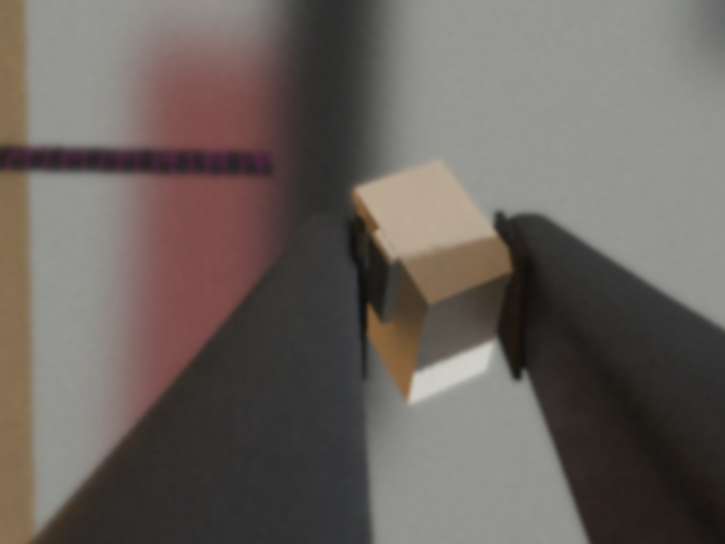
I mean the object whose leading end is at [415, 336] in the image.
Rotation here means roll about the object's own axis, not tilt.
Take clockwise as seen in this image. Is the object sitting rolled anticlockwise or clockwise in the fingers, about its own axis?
Anticlockwise
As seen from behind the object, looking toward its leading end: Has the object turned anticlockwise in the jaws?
Yes
